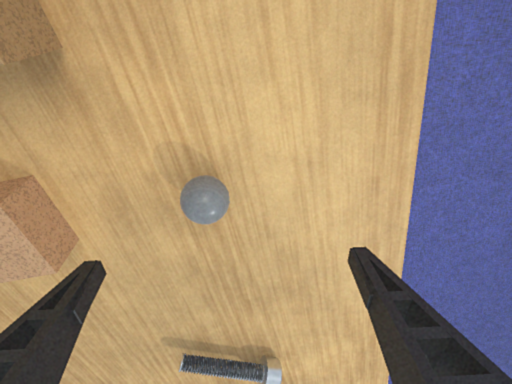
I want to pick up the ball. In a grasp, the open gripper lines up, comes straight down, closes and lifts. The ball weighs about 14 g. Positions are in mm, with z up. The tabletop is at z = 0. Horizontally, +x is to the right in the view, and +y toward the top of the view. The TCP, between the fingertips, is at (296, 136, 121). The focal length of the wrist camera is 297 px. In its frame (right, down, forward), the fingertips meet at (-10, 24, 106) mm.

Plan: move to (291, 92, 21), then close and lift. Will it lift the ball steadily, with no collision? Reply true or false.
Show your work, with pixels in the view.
Open fingertips: (168, 204) and (289, 198)
Their height above the table: 21 mm
Way in: clear.
The fingers overlap it by 14 mm from their tips.
Width at the pads: 34 mm
Once gripped, the pads press on it about 10° from head-on.
Weight: about 14 g
Center of mass: (205, 199), 0 mm horizontally from the middle of where it's gripped
The pads can hold that.
Answer: true

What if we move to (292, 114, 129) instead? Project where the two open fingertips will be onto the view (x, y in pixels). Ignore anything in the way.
(102, 324) and (334, 311)

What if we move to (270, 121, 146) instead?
(1, 364) and (279, 348)

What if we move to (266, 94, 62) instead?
(110, 242) and (256, 235)

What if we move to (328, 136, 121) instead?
(195, 264) and (436, 251)

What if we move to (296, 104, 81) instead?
(150, 251) and (315, 243)

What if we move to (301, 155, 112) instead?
(112, 207) and (361, 195)

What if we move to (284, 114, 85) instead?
(119, 242) and (294, 233)

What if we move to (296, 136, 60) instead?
(149, 178) and (314, 170)
